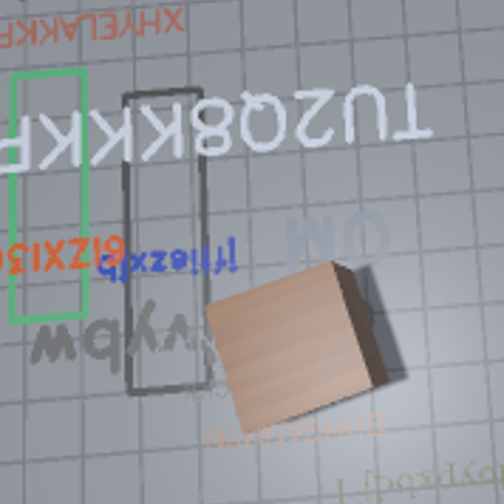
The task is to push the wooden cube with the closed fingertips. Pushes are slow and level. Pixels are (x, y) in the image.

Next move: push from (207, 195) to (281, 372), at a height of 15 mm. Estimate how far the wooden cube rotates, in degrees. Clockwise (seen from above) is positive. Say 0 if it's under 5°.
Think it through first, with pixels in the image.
In the image, it goes mostly down.
The center of mass is at (302, 346).
The push's line passes left of the center of mass.
Pushing down, left of the center of mass, turns it counterclockwise.
Answer: -67
